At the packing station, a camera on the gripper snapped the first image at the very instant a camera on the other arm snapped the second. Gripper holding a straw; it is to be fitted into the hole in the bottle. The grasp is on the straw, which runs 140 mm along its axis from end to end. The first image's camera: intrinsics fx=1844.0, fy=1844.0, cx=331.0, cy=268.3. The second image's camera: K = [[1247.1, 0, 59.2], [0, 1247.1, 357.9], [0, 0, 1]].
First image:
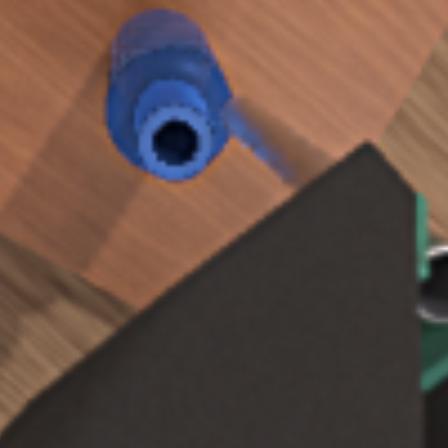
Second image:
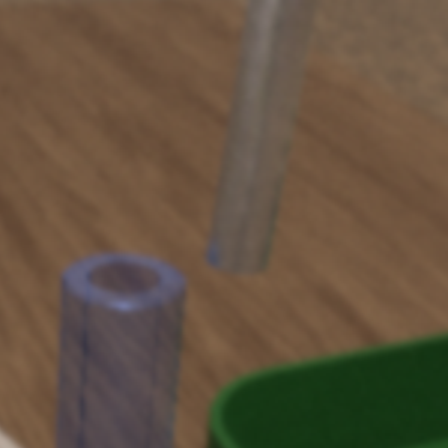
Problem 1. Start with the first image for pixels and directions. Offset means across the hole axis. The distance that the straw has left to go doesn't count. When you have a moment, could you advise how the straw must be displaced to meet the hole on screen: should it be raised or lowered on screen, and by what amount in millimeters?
Lowered, 4.4 mm
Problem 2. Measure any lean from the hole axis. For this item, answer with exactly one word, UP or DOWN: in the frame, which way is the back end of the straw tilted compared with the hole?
UP
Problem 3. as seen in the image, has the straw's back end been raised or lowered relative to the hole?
it's been raised.
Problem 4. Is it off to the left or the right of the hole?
right
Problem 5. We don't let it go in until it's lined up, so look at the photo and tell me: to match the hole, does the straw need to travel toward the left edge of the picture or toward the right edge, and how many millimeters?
Toward the left edge, 9.6 mm
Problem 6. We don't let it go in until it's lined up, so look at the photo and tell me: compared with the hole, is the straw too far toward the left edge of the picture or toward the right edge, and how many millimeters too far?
Toward the right edge, 9.6 mm
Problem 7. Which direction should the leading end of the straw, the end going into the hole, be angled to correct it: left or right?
right
